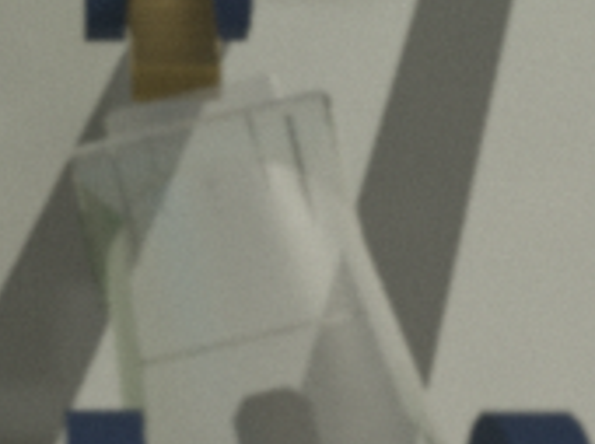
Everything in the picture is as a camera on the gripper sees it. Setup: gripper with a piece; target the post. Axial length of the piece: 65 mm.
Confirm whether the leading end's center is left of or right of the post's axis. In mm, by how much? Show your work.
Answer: Leading end at (202, 145), post at (176, 84)
Gap along the axis ≈ 10.4 mm
Pushed straight on, it lands at (194, 75)
Its miss has a component of 18.5 px right
Scale that way ≈ 13.8 px/mm
Offset = 18.5 / 13.8 = 1.3 mm
So: 1.3 mm right
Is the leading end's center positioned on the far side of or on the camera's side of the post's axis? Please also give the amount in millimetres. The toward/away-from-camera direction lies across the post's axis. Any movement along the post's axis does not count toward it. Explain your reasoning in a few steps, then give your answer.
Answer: Leading end at (202, 145), post at (176, 84)
Gap along the axis ≈ 10.4 mm
Pushed straight on, it lands at (194, 75)
Its miss has a component of 6.7 px towards the camera
Scale that way ≈ 12.21 px/mm
Offset = 6.7 / 12.21 = 0.5 mm
So: 0.5 mm to the camera's side
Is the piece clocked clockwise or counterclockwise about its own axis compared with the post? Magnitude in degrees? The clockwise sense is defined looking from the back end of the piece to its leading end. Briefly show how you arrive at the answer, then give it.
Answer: Across its leading end, its midline runs from (118, 166) to (287, 125)
Matched to the post, that would run from (115, 147) to (289, 144)
So it's rolled about 14° counterclockwise
So: 14 degrees counterclockwise
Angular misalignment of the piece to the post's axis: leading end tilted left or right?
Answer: left
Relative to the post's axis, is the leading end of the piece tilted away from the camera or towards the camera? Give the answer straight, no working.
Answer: away
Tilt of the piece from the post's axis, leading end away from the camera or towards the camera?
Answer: away
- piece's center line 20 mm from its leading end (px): (233, 263)
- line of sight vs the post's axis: 28 degrees
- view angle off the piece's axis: 21 degrees
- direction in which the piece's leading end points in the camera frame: [-0.01, -0.28, 0.96]
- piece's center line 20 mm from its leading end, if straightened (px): (220, 309)
